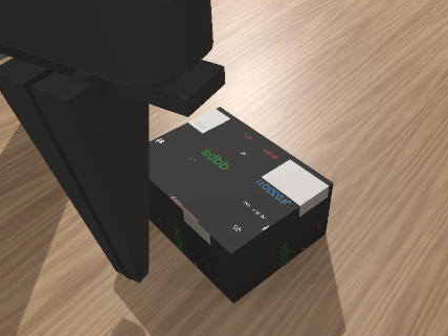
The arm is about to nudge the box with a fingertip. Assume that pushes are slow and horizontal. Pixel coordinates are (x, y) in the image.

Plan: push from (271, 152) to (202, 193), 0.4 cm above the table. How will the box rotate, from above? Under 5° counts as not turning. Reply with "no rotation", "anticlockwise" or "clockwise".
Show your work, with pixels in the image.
In the image, it goes mostly left.
The center of mass is at (226, 195). Projected to the push's height, it's at (227, 213).
The push's line passes above the center of mass.
Pushing left, above the center of mass, turns it counterclockwise.
Answer: anticlockwise
